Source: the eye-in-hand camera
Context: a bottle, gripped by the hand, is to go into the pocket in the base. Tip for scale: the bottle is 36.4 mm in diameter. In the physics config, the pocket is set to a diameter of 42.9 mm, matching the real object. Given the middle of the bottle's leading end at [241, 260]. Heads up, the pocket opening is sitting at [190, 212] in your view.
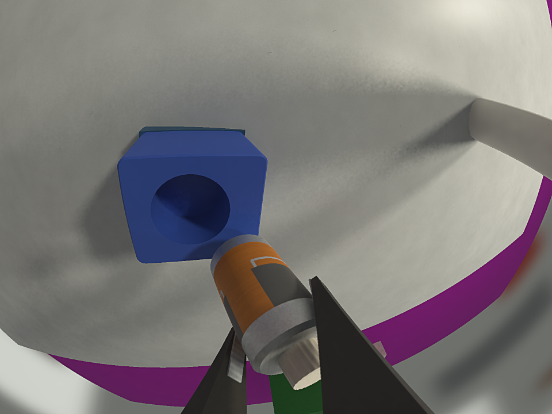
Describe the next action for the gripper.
Tilt the bottle's tail end 6.7 deg left and 4.8 deg farther from the camera, pivoting on its leading end. Shift the bottle 21.3 mm left and 29.1 mm closer to the camera. Then slide it straight in.
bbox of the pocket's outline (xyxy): [150, 174, 230, 244]
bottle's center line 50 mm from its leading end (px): [283, 329]
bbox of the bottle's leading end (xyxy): [213, 235, 267, 282]
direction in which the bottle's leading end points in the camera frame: [-0.45, -0.40, 0.80]
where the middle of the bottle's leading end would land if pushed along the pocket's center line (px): [236, 245]
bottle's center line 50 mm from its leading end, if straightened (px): [270, 338]
